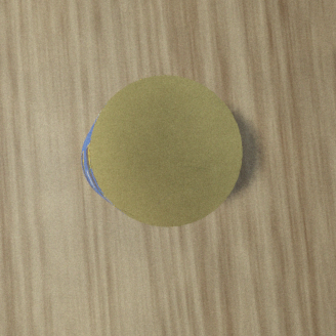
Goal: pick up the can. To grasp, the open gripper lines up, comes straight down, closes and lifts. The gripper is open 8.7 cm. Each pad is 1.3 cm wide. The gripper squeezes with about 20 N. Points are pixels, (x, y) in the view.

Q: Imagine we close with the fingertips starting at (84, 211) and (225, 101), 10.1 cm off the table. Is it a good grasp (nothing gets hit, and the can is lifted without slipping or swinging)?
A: Yes.
